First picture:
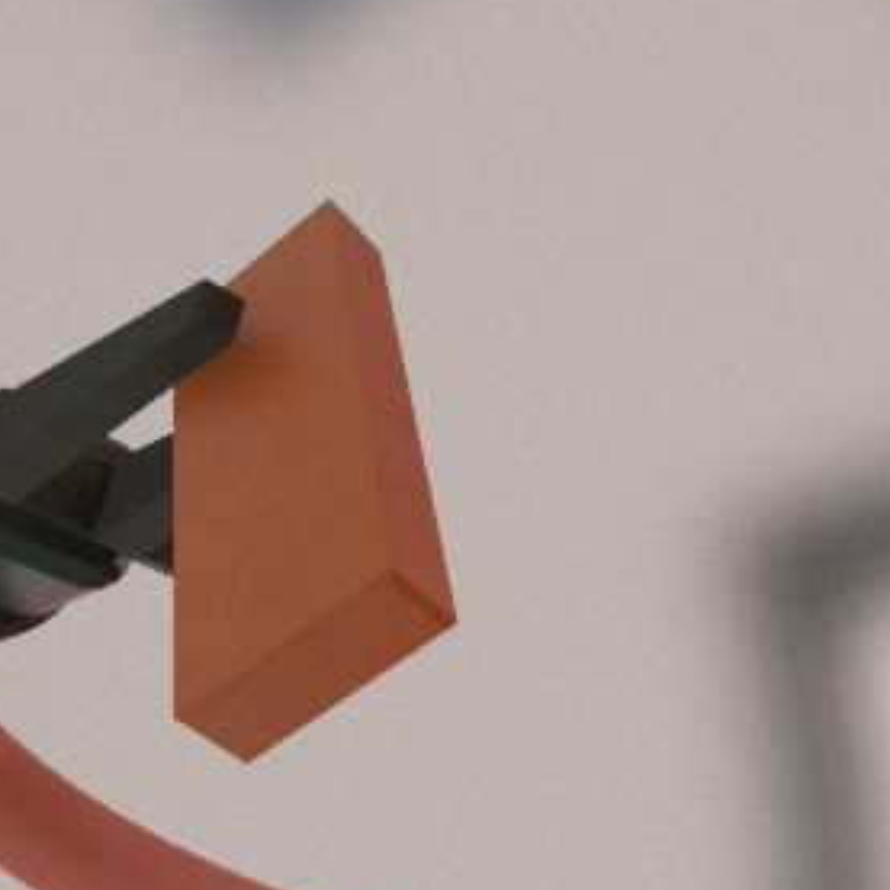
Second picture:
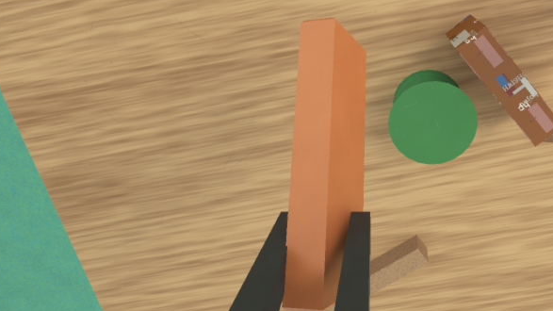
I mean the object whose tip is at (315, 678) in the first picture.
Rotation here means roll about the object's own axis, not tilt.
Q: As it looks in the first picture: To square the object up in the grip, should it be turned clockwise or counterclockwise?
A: Counterclockwise

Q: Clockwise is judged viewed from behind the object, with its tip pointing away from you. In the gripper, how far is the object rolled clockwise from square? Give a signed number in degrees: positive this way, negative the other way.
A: -14

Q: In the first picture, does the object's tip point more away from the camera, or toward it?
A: Toward

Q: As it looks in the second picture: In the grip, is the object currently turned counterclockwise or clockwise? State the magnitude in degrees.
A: Counterclockwise, 14°

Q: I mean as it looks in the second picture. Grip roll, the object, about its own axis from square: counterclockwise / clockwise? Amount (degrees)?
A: Counterclockwise, 14°
